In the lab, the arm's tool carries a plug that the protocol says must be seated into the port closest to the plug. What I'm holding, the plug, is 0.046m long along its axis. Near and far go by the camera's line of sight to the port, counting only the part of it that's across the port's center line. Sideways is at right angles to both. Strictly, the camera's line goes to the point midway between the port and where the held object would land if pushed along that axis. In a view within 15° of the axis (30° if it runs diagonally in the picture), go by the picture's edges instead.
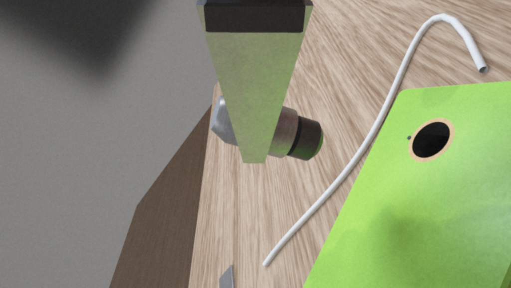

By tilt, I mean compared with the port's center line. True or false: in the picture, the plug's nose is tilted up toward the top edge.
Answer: True

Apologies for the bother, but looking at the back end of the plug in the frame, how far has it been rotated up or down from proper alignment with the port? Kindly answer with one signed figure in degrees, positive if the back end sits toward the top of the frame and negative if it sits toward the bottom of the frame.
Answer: -15.1°

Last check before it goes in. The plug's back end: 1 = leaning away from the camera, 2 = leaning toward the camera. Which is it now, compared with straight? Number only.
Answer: 1

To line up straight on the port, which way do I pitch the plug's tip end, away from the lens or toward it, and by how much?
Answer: Away from the lens, 2.5°

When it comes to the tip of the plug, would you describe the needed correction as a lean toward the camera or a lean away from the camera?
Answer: Away

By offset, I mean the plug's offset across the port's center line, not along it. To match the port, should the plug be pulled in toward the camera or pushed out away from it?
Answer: Pulled in

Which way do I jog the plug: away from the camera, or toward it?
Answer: toward

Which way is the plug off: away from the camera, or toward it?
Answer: away

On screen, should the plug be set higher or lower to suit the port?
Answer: higher

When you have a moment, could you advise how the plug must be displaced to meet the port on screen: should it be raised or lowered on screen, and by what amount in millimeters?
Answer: Raised, 29 mm

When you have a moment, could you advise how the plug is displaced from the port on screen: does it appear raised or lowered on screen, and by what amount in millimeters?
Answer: Lowered, 29 mm
